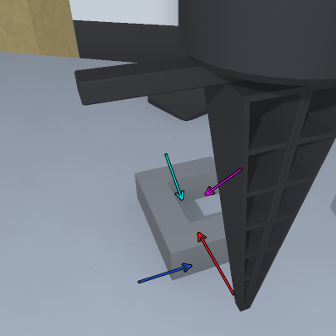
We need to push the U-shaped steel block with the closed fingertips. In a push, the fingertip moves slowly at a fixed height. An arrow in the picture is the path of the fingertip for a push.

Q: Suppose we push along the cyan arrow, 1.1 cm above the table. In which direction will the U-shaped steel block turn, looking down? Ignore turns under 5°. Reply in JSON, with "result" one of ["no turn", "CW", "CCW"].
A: {"result": "no turn"}

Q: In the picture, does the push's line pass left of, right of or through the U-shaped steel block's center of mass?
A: Through it

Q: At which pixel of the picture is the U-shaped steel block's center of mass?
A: (186, 211)

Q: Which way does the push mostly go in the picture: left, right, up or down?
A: down
